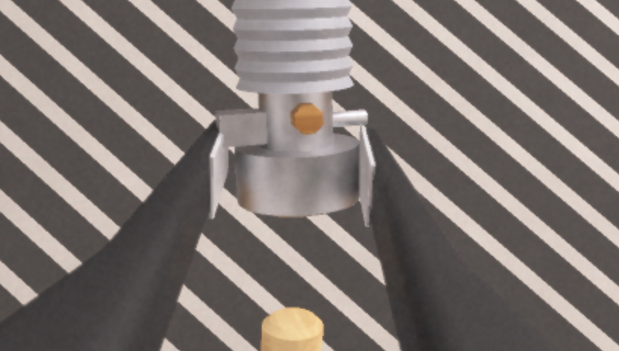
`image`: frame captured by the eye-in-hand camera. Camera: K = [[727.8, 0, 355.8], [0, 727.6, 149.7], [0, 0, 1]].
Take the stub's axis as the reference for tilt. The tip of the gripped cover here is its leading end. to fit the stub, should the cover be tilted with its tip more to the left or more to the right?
left

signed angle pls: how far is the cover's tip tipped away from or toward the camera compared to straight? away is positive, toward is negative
-2°

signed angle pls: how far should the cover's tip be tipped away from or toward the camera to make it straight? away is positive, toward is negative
+2°

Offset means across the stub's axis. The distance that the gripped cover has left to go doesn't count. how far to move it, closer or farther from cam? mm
closer, 5.9 mm

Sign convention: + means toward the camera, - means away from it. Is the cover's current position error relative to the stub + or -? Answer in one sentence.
The error is -.
